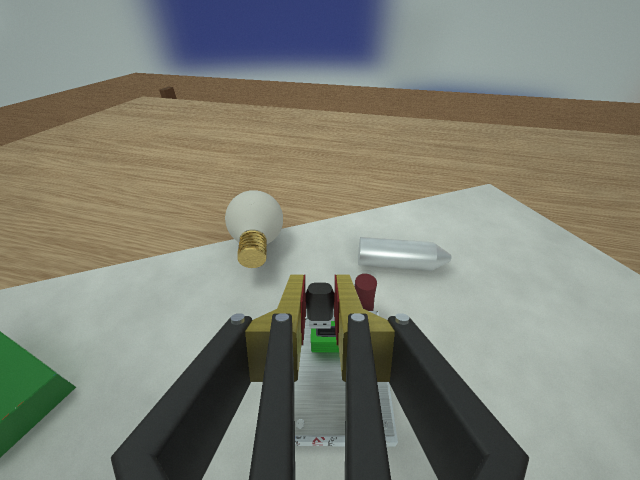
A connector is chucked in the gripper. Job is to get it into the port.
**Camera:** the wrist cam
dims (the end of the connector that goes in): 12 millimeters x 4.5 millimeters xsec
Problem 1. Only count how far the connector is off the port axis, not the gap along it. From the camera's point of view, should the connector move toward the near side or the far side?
Toward the far side.

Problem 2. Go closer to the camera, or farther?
Farther.

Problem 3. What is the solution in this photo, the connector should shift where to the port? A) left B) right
B
